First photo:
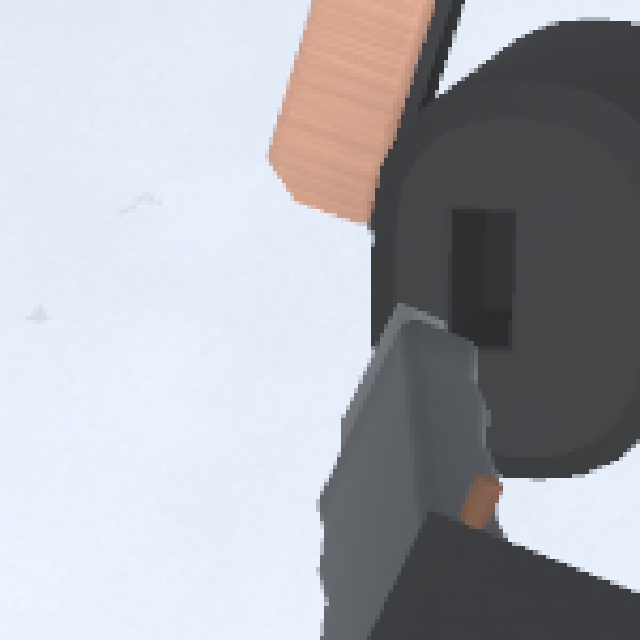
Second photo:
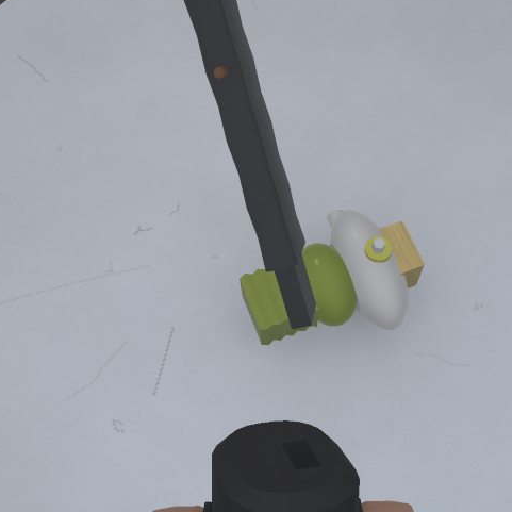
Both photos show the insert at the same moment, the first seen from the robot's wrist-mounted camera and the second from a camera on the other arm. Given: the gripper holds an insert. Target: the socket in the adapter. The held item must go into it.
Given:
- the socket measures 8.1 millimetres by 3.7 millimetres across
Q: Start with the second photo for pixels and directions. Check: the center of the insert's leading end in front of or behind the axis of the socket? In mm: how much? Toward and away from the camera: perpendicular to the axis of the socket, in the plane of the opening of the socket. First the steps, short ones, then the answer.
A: The second photo: leading end at (304, 317), socket at (300, 452)
The first photo: leading end at (392, 369), socket at (480, 280)
Let g be the gap along the axis, d the offset away from the second photo's camera, and s the offset to the right in the second photo
s ≈ -0.1 mm
In the second photo it looks 17.6 mm out along the axis: 0.88 g + 0.48 d = 17.6
In the first photo it looks 6.4 mm out along the axis: 0.33 g + 0.86 d + 0.39 s = 6.4
Solving: g = 20.1 mm, d = -0.2 mm
So: 0.2 mm in front

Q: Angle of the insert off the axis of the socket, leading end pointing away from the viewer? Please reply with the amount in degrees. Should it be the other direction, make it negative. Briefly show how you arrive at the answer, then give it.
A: If it were straight, the insert would be seen about 71° from end-on
It's seen about 70° from end-on
Its back end leans 71 - 70 = 1° toward the viewer, so its leading end points away from the viewer
So: 1

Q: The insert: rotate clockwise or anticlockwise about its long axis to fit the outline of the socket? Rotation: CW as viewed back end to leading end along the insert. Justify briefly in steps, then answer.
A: Across its leading end, its midline runs from (295, 319) to (314, 315)
Matched to the socket, that would run from (295, 321) to (313, 314)
So it's rolled about 24° clockwise
So: anticlockwise

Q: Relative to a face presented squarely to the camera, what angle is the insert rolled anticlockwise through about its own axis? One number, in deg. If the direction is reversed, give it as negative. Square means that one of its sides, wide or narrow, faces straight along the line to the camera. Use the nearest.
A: -12

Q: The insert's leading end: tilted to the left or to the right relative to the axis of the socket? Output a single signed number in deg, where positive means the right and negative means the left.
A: 17

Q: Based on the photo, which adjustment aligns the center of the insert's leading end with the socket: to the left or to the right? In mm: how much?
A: 0.1 mm right

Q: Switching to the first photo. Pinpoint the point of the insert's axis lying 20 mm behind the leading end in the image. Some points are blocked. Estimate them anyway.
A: (405, 513)

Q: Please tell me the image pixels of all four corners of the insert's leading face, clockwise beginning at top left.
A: (397, 299), (444, 319), (387, 438), (340, 419)

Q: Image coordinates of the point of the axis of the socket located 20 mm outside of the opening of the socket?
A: (391, 370)

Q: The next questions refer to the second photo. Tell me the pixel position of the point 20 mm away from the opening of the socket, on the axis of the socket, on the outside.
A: (305, 317)

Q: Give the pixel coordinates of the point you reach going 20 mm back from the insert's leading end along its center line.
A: (263, 175)

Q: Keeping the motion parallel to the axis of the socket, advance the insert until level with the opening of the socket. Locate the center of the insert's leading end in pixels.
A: (300, 452)

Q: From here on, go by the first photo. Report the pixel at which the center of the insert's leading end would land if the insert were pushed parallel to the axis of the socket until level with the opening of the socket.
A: (481, 279)

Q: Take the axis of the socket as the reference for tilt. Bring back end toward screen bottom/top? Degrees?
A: Toward screen top, 4°

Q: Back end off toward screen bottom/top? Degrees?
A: Toward screen bottom, 4°
